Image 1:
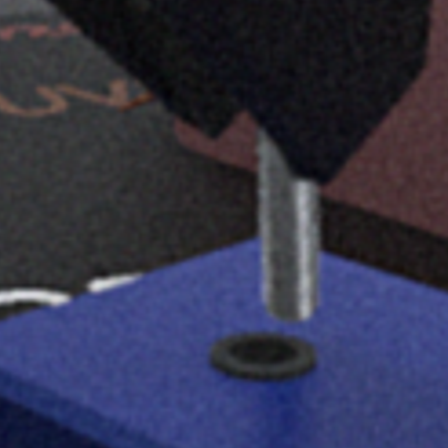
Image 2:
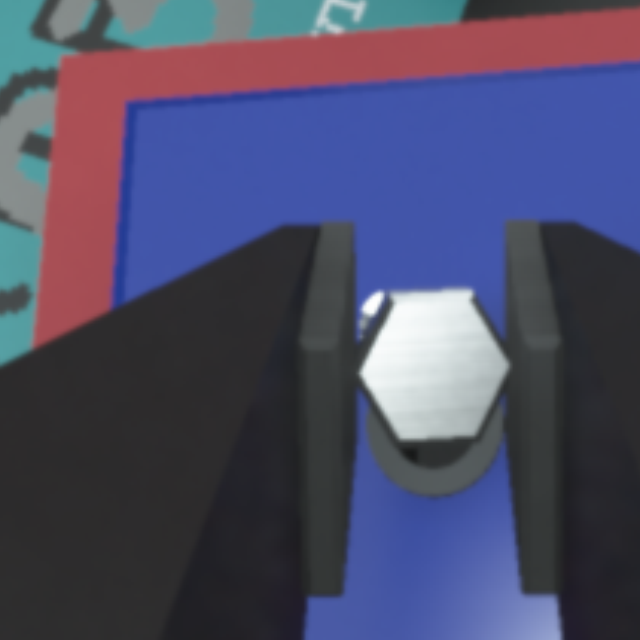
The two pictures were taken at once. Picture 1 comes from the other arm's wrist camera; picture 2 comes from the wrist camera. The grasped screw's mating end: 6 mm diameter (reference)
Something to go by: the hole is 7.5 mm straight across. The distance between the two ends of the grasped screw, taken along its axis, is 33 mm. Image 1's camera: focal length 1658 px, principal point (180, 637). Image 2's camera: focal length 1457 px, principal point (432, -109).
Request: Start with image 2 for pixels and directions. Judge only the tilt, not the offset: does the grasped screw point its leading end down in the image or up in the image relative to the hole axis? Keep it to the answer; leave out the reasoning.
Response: Up
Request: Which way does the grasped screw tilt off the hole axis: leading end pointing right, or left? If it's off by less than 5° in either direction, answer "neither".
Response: Left
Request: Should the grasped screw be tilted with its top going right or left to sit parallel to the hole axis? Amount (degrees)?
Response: 12° left
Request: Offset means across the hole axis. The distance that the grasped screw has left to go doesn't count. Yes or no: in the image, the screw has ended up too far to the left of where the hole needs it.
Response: Yes
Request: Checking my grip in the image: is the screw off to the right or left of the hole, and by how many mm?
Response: Left, 3 mm
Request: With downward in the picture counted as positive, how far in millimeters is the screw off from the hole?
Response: -7 mm
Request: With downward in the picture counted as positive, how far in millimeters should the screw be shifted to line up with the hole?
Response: +7 mm
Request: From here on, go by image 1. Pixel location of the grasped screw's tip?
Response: (291, 305)
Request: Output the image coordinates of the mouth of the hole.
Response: (263, 351)
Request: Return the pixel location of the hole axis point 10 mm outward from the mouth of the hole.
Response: (266, 260)
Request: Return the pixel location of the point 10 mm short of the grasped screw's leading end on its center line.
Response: (289, 232)
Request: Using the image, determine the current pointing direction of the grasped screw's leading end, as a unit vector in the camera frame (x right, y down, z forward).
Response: [0.07, 0.60, 0.80]
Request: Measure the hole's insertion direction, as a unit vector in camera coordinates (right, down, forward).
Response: [-0.01, 0.85, 0.53]
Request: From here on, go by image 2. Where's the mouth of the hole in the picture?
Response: (433, 421)
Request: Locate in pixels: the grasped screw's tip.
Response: (393, 326)
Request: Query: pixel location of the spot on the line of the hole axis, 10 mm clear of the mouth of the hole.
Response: (419, 398)
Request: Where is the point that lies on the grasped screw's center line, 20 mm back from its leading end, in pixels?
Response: (416, 349)
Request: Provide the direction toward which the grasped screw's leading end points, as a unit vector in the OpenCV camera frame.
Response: [-0.11, 0.21, 0.97]
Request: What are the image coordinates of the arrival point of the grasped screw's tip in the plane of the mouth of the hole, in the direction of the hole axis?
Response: (396, 332)
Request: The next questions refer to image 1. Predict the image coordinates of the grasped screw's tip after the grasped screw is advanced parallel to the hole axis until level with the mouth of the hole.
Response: (290, 326)
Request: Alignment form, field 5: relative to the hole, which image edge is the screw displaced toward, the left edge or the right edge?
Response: Right edge
